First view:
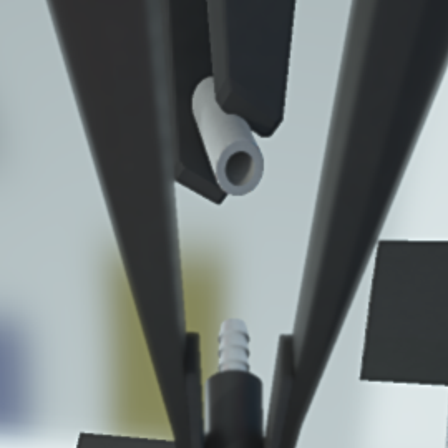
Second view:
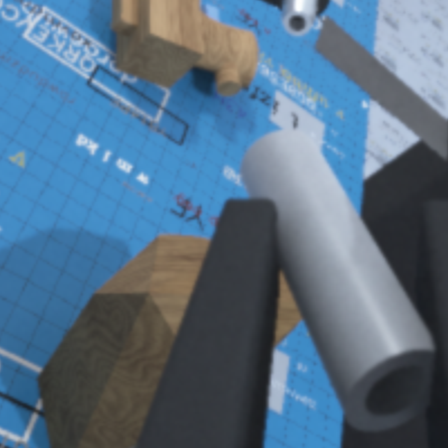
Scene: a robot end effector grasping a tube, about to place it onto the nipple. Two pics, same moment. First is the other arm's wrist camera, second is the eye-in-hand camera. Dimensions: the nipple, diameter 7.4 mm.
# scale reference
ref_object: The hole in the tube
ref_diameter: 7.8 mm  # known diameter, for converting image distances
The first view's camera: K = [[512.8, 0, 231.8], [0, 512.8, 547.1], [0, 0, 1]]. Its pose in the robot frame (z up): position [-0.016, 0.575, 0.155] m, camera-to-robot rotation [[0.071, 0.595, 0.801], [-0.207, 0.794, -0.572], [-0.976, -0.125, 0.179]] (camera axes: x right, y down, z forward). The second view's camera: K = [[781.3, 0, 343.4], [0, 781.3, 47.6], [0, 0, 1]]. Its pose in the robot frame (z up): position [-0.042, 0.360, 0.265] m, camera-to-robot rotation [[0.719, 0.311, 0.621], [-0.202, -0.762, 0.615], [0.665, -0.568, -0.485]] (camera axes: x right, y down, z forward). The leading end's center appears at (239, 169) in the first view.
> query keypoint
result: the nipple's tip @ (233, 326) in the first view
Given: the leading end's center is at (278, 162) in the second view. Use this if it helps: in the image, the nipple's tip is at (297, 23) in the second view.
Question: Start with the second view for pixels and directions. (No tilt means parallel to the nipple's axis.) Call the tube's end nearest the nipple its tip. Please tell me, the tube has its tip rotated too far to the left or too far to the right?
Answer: Too far to the left.

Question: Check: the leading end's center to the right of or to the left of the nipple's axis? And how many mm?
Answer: 0 mm

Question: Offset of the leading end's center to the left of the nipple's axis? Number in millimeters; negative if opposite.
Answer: 0

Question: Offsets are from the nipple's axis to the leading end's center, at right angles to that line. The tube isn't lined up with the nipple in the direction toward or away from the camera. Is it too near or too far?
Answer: Too far
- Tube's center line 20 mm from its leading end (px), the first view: (226, 136)
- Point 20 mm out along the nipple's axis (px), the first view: (233, 252)
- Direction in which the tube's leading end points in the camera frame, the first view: [0.18, 0.83, -0.52]
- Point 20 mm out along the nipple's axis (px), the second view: (290, 70)
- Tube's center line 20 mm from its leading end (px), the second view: (323, 249)
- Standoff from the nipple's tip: 46 mm
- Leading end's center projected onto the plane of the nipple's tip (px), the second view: (297, 31)
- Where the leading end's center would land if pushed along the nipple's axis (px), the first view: (240, 329)

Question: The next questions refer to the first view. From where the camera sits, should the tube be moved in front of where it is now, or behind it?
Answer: in front

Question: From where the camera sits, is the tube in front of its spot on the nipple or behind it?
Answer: behind
